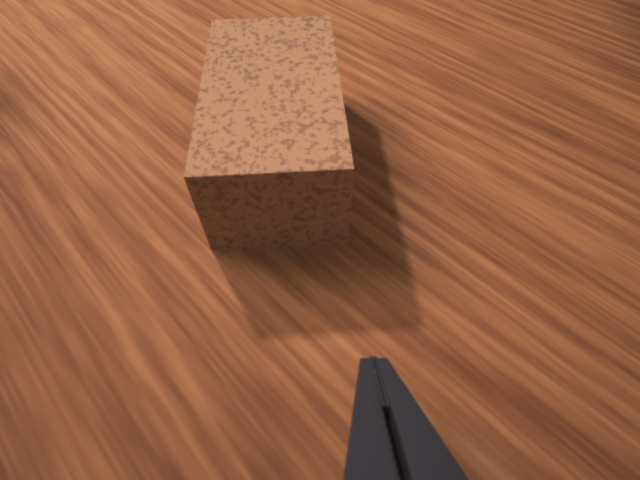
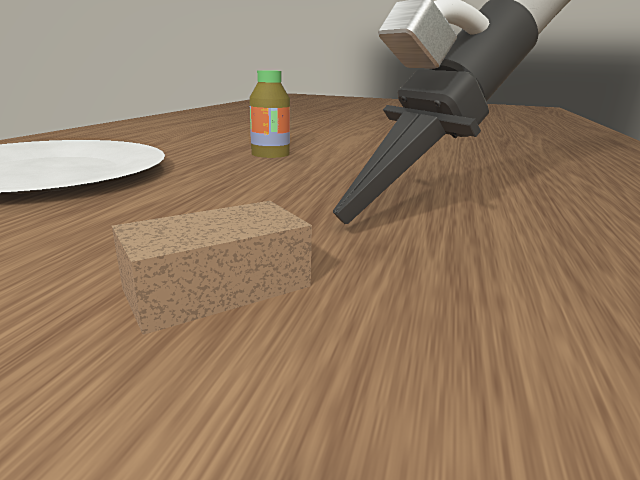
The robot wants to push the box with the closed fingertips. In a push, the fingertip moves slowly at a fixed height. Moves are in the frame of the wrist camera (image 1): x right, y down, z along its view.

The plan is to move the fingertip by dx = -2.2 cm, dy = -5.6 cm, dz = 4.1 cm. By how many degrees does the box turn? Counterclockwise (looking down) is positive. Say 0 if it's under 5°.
0

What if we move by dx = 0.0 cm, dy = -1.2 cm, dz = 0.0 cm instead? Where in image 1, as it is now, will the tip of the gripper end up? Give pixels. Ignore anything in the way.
[372, 331]

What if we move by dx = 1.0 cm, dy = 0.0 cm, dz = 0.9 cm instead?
[403, 368]

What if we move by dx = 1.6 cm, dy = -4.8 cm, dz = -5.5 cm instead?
[562, 128]
